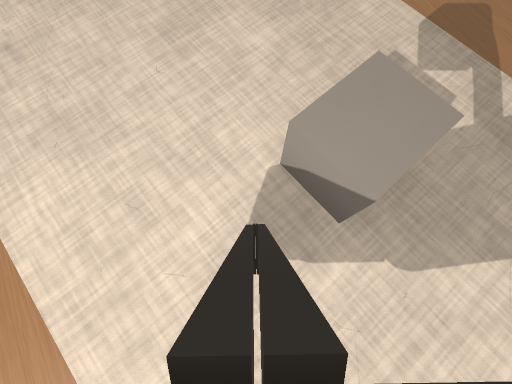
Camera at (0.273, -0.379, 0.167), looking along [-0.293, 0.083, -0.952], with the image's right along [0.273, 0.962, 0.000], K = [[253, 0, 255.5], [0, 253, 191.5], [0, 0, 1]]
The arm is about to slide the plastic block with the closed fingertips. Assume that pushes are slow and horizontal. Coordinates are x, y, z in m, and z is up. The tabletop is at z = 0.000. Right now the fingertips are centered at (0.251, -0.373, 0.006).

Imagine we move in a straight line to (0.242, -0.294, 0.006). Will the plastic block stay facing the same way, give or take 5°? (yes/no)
no

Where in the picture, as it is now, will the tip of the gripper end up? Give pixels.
(365, 190)

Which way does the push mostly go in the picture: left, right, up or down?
right
